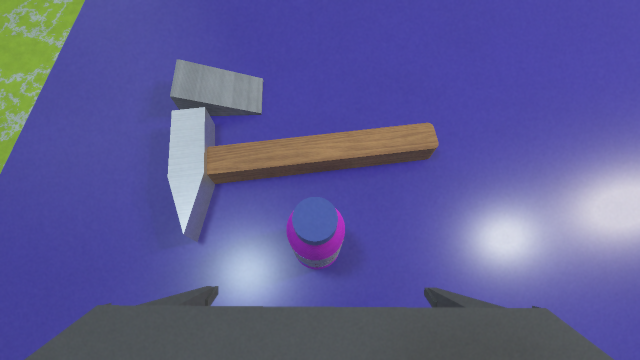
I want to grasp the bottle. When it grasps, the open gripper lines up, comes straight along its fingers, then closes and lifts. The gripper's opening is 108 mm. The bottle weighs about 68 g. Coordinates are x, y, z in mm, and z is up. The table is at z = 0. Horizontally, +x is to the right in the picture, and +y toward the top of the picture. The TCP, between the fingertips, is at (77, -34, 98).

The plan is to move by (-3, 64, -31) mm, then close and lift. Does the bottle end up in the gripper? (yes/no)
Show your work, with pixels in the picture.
Open fingertips: (239, 195) and (394, 195)
Their height above the table: 67 mm
Way in: clear.
The fingers overlap it by 24 mm from their tips.
Width at the pads: 24 mm
Once gripped, the pads press on it head-on.
Weight: about 68 g
Center of mass: (316, 235)
The pads can hold that.
Answer: yes

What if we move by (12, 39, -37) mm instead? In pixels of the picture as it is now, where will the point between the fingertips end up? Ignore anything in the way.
(338, 232)

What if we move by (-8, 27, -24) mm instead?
(308, 246)

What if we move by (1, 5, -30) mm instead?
(323, 285)

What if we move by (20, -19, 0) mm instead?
(361, 330)
